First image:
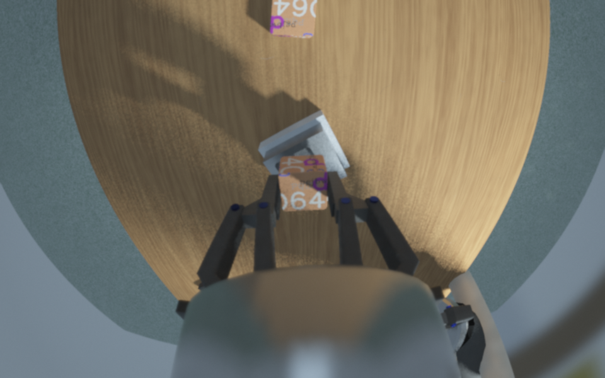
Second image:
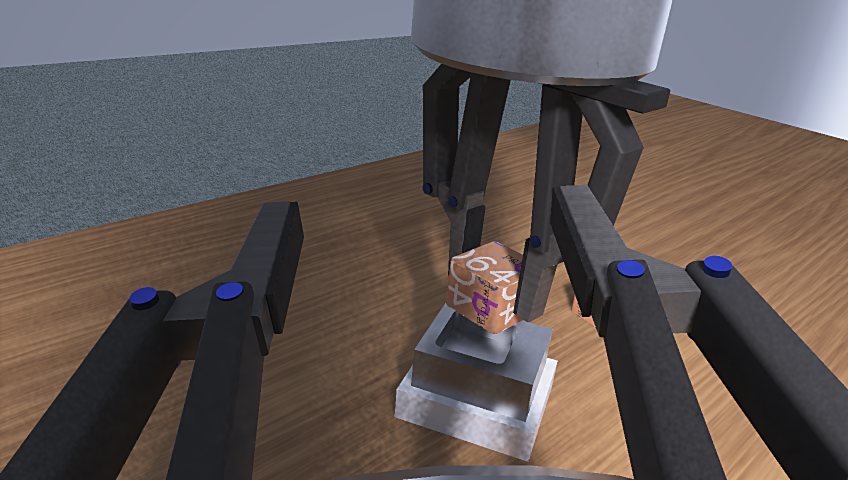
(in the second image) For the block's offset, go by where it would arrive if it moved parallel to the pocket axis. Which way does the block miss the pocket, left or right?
right

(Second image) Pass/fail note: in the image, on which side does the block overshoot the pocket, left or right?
Right

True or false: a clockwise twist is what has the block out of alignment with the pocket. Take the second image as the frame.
True

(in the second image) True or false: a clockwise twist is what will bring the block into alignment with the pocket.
False

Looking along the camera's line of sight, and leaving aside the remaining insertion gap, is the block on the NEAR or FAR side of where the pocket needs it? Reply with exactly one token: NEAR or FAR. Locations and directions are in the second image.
FAR
